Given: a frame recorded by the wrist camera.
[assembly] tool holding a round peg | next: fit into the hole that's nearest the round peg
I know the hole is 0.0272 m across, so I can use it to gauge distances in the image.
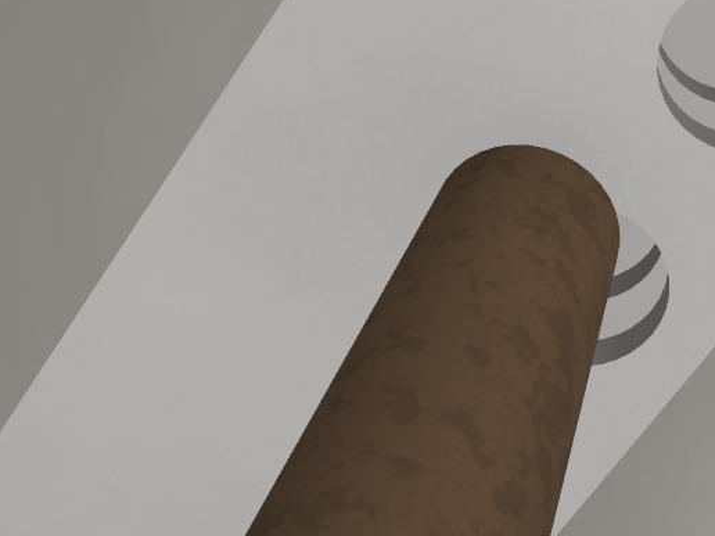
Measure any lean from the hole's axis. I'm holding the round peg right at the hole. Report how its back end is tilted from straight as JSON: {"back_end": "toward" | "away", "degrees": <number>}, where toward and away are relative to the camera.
{"back_end": "away", "degrees": 3}
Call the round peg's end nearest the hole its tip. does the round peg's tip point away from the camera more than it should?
no
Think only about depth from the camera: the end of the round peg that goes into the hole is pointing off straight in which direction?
Toward the camera
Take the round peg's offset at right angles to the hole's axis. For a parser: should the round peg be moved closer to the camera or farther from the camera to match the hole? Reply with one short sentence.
It should be moved farther from the camera.
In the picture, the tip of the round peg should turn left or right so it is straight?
left
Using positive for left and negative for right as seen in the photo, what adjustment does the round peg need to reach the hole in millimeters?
-8.7 mm
